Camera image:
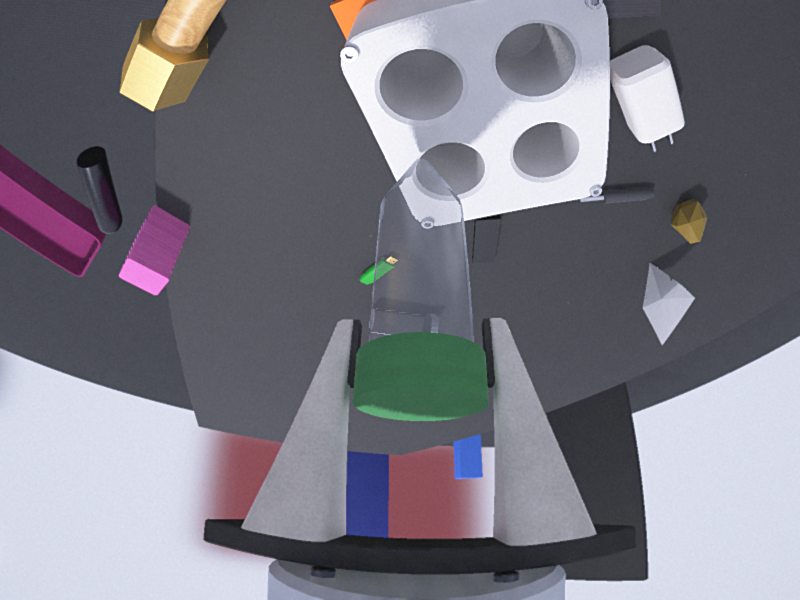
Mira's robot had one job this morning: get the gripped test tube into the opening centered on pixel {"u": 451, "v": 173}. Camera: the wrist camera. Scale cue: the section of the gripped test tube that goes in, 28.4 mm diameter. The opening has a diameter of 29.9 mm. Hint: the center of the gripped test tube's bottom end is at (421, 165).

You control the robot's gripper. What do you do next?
Move the gripped test tube 11.8 mm right and 11.4 mm farther from the camera. Then guide it straight in.

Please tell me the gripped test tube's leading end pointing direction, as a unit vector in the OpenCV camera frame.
[0.03, -0.85, 0.53]

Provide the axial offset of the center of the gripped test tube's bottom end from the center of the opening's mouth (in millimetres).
7.6 mm

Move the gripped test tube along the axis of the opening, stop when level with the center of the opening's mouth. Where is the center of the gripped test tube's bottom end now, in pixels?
(420, 154)
